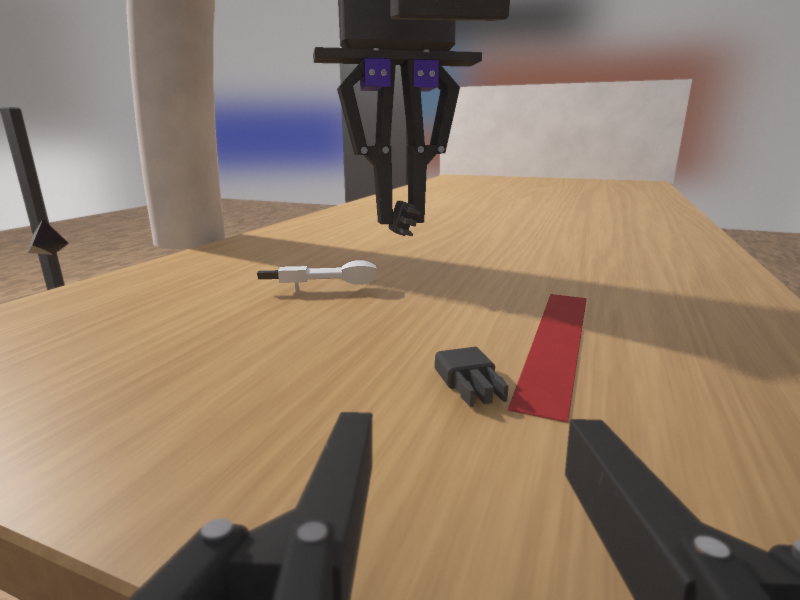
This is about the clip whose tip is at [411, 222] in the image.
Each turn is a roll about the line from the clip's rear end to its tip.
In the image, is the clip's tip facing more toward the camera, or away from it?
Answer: Toward
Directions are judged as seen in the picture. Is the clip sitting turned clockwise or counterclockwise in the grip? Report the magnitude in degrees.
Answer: 19.8 deg clockwise
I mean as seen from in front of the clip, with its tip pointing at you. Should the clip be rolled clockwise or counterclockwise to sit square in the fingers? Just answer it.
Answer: Counterclockwise
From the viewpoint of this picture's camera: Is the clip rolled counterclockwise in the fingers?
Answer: No
